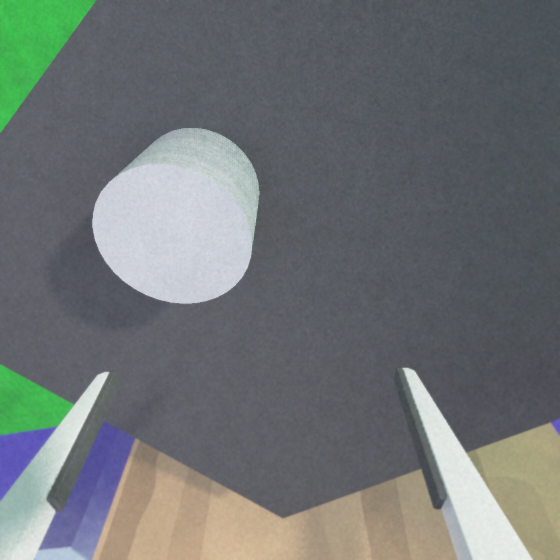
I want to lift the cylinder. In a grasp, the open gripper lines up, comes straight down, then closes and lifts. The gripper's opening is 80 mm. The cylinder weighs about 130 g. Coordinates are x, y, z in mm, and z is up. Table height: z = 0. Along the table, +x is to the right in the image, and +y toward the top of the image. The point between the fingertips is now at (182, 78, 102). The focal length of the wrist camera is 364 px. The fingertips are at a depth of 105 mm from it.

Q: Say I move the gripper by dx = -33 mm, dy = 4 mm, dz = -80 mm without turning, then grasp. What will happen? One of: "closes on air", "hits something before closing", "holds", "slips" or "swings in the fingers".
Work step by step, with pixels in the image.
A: Open fingertips: (109, 234) and (281, 231)
Their height above the table: 22 mm
Way in: clear.
The fingers overlap it by 30 mm from their tips.
Width at the pads: 55 mm
Once gripped, the pads press on it about 20° from head-on.
Weight: about 130 g
Center of mass: (188, 213), 12 mm horizontally from the middle of where it's gripped
The pads can hold that.
Answer: holds

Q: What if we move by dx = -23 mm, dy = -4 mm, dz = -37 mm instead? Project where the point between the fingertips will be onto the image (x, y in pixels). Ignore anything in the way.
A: (202, 305)

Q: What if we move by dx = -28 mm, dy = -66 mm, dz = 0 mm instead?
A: (191, 486)
